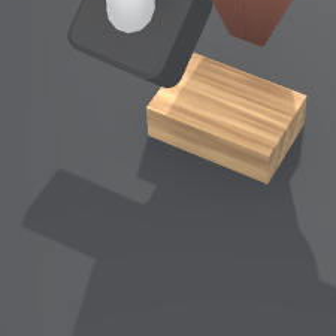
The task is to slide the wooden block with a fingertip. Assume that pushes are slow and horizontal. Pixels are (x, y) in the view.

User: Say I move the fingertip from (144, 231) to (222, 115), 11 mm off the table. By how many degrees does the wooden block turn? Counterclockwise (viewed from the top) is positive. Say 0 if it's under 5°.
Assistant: 0
